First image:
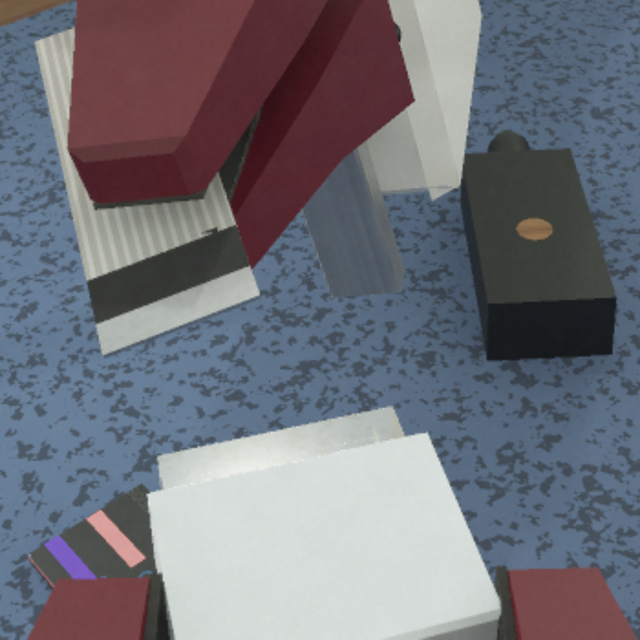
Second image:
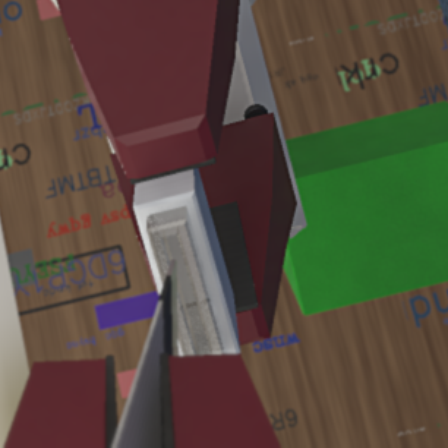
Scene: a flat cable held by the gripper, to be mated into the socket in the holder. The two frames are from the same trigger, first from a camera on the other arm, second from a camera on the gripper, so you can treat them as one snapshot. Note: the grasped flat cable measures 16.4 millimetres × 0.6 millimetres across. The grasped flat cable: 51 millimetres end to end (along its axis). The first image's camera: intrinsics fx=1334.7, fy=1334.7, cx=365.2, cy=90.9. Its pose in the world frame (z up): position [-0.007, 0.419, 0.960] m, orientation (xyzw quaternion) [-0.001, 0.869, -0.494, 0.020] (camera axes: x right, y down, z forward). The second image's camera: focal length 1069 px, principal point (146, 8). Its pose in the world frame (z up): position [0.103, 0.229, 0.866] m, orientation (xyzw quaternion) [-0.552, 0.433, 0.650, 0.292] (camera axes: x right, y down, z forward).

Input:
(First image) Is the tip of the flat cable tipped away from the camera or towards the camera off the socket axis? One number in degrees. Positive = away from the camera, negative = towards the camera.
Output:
8

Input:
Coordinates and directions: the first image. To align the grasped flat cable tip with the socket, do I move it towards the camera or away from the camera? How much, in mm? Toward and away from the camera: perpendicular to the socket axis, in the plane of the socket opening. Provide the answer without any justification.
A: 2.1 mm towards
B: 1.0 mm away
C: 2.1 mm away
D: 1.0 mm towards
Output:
B

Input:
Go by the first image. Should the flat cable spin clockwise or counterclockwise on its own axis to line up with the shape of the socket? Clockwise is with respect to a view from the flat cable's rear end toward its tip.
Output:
counterclockwise

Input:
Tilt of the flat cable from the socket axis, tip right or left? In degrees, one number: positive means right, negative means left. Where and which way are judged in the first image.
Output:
1

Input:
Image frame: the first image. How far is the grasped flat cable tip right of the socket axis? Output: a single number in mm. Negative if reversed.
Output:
-5.4

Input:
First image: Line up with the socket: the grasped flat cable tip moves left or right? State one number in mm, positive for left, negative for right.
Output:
-5.4

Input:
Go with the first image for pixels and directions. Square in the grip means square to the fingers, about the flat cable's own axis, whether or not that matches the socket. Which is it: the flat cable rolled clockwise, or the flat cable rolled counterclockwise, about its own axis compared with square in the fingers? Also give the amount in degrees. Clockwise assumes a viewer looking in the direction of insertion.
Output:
0 degrees
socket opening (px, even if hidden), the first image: (277, 448)
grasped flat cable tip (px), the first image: (182, 326)
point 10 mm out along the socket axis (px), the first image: (253, 370)
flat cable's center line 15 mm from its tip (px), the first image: (153, 220)
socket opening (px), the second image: (188, 300)
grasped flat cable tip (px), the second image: (175, 328)
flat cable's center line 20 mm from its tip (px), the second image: (147, 430)
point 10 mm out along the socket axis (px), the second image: (189, 338)
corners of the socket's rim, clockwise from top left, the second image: (162, 239), (177, 236), (212, 359), (198, 362)
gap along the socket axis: 17.5 mm
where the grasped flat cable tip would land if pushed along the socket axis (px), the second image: (175, 262)
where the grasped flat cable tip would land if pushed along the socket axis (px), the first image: (216, 459)

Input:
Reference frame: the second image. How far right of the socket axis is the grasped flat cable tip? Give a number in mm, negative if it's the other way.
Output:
-1.6

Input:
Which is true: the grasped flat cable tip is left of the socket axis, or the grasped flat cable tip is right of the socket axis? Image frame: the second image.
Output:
left

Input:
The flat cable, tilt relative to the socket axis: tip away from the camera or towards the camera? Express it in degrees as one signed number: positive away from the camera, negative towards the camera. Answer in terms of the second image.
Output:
0

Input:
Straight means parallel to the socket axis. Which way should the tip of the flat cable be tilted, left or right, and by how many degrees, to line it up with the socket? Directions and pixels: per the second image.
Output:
Left, 8 degrees

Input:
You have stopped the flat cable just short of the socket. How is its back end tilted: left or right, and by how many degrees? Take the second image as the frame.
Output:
Left, 8°
